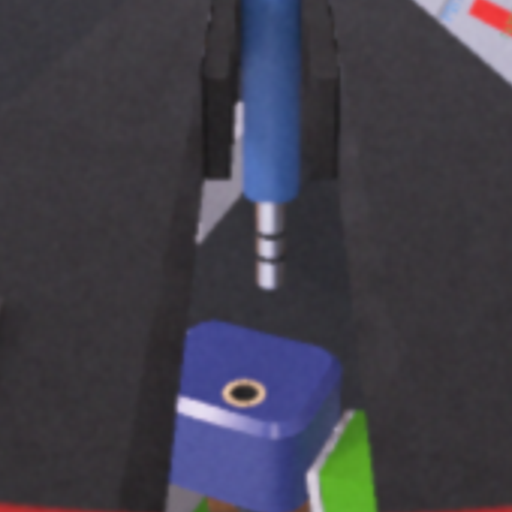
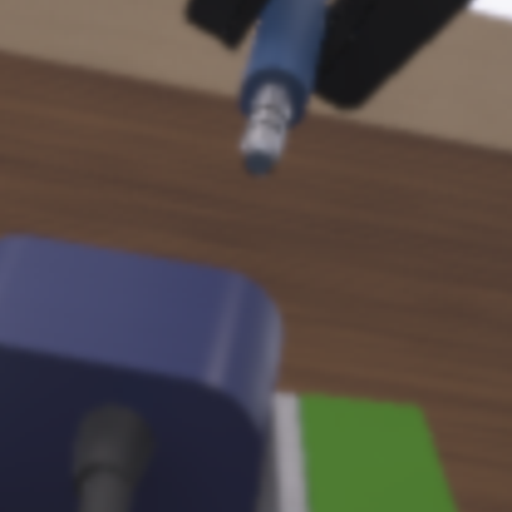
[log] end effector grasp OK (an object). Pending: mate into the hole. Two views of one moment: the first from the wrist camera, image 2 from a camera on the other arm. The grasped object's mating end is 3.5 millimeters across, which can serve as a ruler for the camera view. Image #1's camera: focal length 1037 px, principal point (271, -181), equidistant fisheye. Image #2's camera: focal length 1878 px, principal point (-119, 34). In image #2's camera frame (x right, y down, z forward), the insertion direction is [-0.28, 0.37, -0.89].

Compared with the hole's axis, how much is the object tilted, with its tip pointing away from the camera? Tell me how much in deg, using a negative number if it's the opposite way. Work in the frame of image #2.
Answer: 0
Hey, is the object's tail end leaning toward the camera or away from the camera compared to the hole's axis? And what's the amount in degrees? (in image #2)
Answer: 0°
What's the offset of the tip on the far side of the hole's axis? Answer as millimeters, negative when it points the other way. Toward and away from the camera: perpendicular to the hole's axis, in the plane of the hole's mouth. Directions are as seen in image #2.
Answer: -4
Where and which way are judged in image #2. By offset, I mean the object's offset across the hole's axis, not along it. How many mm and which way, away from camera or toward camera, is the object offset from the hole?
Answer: 4 mm toward the camera.
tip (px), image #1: (271, 283)
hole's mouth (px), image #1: (244, 393)
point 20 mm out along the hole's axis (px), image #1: (242, 282)
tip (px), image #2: (258, 161)
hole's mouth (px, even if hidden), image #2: (153, 316)
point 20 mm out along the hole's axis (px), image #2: (186, 204)
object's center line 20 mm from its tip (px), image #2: (278, 76)
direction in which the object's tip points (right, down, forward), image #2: [-0.28, 0.37, -0.89]
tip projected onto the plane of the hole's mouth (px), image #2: (229, 289)
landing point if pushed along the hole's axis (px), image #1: (271, 418)
